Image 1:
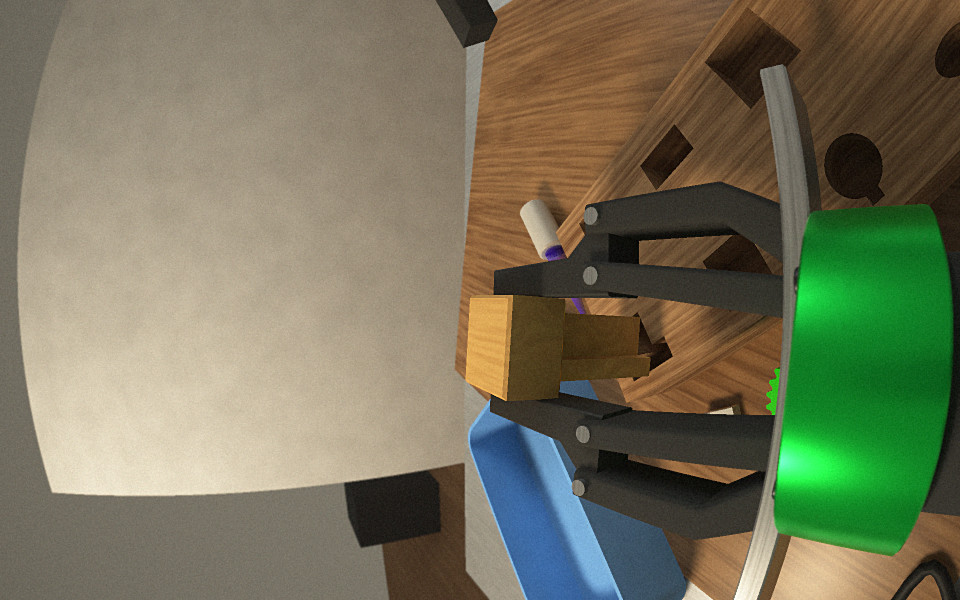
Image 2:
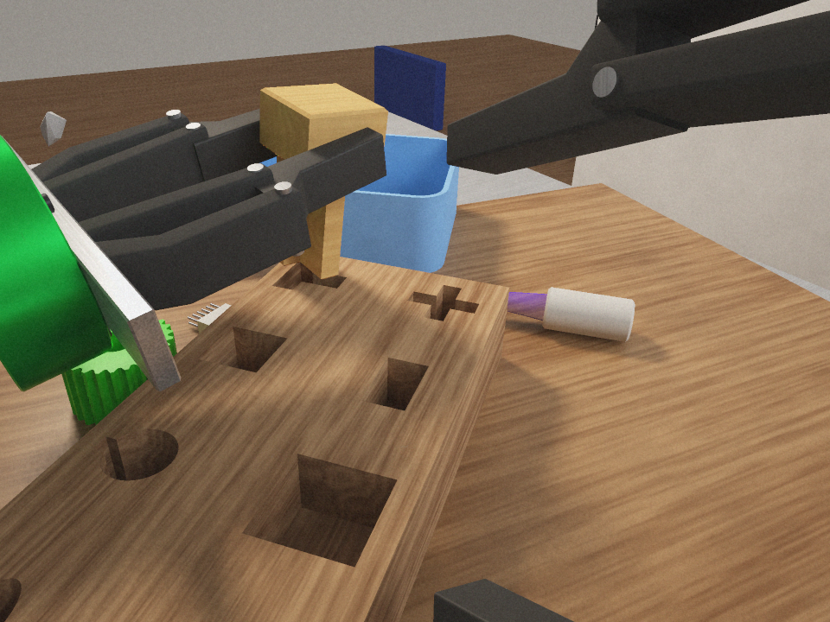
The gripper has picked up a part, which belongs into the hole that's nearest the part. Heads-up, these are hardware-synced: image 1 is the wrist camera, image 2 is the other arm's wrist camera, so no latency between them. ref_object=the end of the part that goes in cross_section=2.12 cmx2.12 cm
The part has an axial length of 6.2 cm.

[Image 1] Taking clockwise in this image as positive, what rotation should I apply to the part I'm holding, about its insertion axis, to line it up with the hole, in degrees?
-32°

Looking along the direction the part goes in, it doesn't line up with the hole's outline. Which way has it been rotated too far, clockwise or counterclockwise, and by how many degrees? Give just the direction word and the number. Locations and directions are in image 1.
clockwise 32

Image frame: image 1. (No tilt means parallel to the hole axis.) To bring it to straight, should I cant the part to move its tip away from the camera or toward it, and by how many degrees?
Tip away from the camera, 3°

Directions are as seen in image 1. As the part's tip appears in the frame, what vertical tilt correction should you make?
Tip tilted up

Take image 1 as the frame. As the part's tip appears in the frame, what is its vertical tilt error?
Tip tilted down
